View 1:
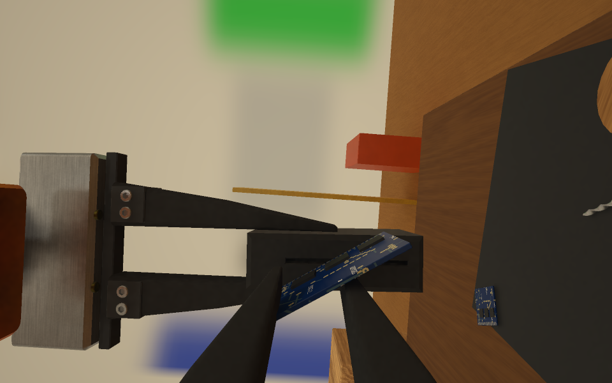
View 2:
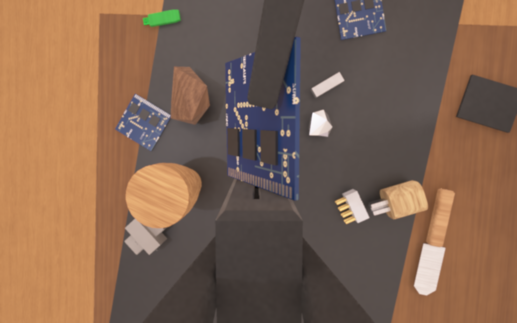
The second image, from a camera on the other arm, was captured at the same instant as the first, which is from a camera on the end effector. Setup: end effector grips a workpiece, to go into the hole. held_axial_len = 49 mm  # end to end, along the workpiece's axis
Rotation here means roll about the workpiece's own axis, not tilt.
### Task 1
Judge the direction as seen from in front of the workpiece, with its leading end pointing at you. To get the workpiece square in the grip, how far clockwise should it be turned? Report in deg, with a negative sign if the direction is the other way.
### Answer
-30
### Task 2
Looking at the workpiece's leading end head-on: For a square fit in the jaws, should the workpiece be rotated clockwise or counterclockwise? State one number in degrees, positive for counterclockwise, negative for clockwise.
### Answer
30
